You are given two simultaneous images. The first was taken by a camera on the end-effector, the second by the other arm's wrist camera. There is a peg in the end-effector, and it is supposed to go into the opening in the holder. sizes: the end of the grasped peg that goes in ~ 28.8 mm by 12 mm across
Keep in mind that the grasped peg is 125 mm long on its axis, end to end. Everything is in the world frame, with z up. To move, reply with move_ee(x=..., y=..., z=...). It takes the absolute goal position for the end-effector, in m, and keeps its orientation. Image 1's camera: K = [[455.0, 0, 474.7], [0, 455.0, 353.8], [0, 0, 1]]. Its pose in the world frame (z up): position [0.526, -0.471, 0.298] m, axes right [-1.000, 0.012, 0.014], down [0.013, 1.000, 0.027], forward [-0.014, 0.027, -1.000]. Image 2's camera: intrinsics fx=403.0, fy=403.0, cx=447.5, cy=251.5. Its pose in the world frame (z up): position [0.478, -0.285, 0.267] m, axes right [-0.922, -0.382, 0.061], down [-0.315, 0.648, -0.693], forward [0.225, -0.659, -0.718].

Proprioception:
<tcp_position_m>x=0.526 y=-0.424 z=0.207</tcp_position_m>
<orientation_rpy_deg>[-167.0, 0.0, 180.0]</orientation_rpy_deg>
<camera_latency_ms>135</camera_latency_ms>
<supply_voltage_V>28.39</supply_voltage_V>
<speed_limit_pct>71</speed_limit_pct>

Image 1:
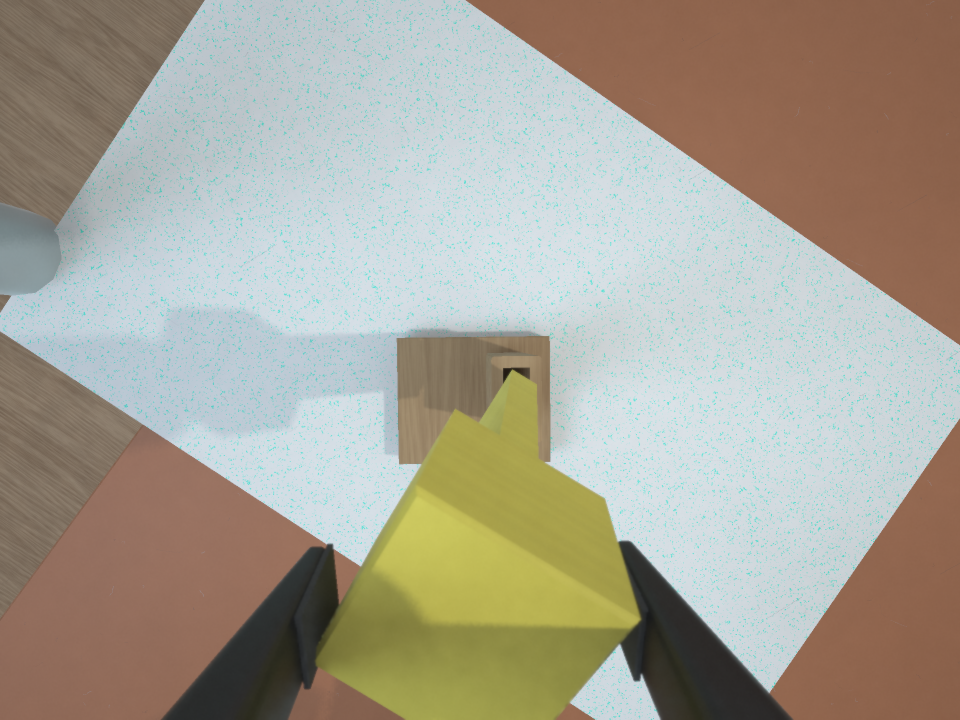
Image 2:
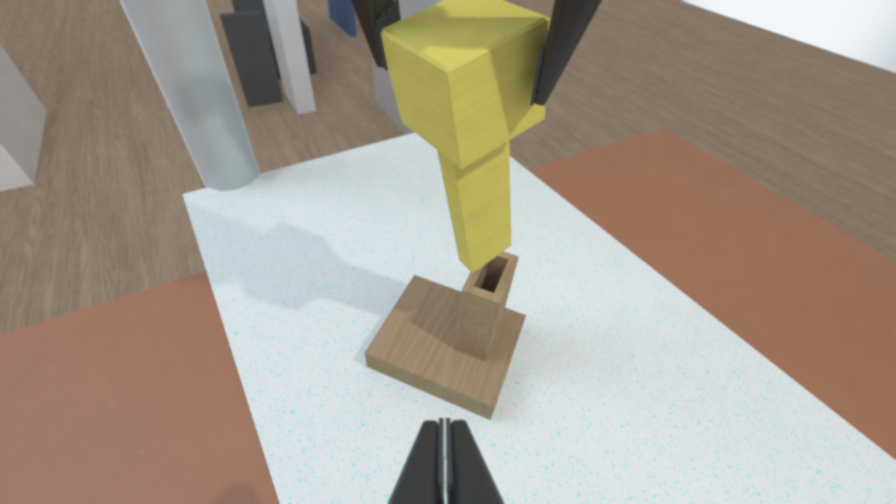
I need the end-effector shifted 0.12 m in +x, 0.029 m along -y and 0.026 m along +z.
move_ee(x=0.646, y=-0.453, z=0.233)
